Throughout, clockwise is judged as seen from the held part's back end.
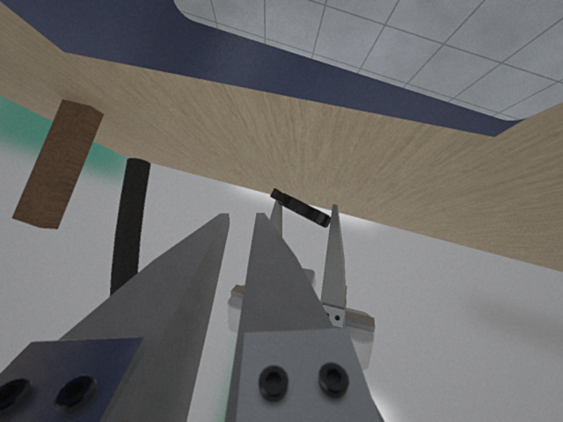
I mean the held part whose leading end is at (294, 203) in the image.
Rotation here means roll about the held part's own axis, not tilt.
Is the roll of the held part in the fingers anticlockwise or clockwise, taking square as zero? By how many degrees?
anticlockwise, 19.2°
